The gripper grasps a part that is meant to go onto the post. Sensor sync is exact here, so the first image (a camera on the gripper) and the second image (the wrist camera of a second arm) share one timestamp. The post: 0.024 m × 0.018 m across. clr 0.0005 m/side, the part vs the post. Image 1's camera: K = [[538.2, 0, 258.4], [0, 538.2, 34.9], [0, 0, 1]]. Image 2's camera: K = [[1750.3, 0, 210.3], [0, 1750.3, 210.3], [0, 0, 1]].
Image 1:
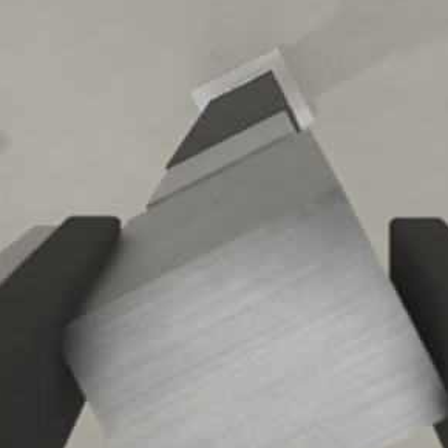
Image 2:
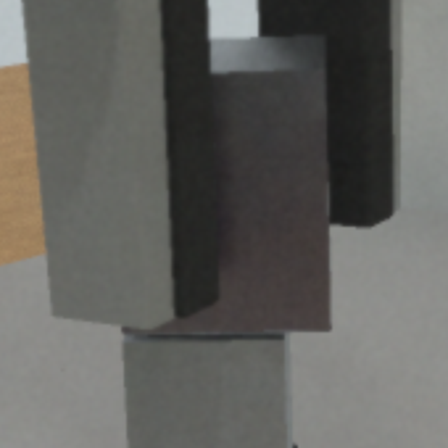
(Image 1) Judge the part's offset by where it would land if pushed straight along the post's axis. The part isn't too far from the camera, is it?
Yes, it is.
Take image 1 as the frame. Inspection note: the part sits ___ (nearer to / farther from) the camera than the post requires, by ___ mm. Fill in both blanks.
Farther from, 2.5 mm
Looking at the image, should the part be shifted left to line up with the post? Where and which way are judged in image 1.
Yes
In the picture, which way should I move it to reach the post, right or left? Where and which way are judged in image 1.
left
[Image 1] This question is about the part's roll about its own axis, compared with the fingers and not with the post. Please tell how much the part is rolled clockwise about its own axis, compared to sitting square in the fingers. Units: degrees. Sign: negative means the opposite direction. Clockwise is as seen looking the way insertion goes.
-27
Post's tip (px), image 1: (246, 223)
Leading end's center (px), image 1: (255, 244)
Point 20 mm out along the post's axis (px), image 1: (243, 288)
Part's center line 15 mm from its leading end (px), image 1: (255, 295)
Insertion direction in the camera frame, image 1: [0.00, -0.01, 1.00]
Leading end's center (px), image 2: (233, 299)
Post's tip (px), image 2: (209, 311)
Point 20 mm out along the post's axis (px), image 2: (203, 143)
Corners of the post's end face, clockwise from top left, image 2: (144, 286), (288, 283), (284, 339), (122, 342)
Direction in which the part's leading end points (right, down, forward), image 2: [0.04, 0.98, 0.22]
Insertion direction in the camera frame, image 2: [0.04, 0.98, 0.22]
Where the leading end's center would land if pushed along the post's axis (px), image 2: (233, 310)
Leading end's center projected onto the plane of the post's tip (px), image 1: (255, 240)
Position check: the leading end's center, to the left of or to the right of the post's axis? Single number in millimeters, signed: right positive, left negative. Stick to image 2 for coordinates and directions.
2.8
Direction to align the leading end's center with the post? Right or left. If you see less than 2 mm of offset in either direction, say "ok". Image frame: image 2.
Left
